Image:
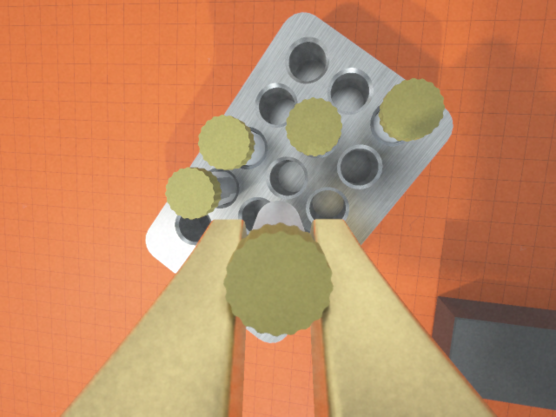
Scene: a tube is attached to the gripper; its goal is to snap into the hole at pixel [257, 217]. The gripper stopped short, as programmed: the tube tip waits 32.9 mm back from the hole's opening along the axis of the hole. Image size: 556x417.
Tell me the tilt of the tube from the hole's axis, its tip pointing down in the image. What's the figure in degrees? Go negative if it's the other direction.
-1.5

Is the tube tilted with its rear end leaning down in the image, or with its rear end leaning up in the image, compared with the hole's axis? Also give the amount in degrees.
1.5° down

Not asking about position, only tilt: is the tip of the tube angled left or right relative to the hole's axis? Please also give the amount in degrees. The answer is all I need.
9.1° left

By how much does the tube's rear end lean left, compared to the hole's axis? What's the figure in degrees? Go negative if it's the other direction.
-9.1

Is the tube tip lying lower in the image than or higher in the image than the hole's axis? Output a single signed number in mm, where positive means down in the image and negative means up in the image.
-3.7

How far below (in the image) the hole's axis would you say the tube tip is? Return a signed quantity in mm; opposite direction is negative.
-3.7

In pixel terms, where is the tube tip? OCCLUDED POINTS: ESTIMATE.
(278, 222)

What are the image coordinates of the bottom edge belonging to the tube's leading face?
(278, 241)

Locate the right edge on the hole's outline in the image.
(275, 218)

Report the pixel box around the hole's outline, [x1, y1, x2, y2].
[240, 200, 275, 234]

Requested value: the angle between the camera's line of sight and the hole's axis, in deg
15.3

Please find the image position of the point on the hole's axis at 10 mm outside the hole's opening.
(252, 221)

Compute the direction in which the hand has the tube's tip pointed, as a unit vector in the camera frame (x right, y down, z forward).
[0.00, -0.15, 0.99]

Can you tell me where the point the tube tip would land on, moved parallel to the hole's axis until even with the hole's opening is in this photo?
(290, 209)
